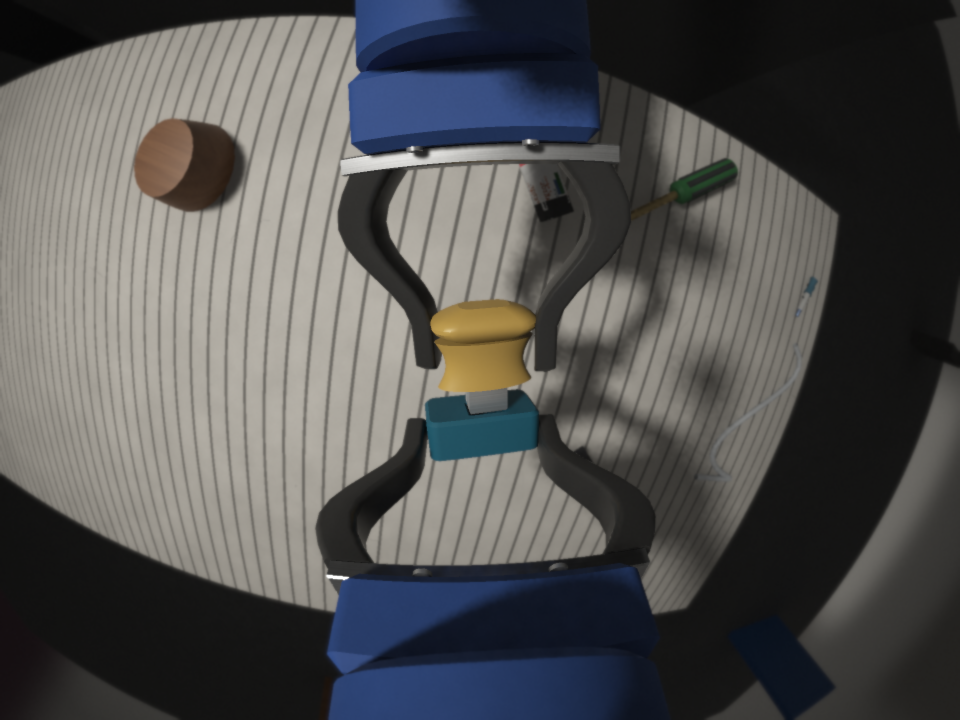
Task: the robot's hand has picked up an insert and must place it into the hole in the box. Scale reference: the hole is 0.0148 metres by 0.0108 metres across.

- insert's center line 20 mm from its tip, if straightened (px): (484, 356)
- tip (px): (486, 405)
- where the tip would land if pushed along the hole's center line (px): (486, 406)

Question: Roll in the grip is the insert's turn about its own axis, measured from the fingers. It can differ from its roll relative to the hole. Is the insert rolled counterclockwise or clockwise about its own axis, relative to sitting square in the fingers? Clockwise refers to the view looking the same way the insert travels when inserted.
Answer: counterclockwise

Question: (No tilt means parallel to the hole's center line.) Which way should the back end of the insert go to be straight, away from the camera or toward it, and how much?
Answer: Away from the camera, 6 degrees.

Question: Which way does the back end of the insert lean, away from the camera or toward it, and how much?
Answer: Toward the camera, 6 degrees.

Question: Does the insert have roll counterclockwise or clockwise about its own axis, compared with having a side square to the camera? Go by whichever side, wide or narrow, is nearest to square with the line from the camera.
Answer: counterclockwise

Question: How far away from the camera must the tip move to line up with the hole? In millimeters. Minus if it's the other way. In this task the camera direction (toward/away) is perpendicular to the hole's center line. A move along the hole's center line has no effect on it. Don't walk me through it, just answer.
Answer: 0.0
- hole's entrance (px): (486, 406)
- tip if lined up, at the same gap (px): (486, 405)
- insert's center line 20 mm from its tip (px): (485, 358)

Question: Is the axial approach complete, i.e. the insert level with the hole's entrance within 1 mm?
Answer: yes
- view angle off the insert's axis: 59°
